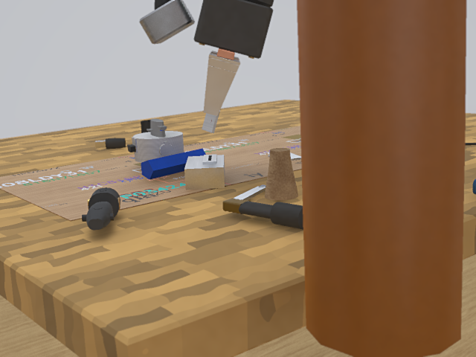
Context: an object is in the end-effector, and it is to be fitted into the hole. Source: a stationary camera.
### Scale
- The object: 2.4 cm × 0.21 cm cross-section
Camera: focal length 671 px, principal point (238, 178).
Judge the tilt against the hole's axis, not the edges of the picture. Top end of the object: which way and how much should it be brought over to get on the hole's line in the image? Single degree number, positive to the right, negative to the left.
-19°
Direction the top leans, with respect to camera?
Away from the camera.
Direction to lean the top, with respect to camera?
Toward the camera.
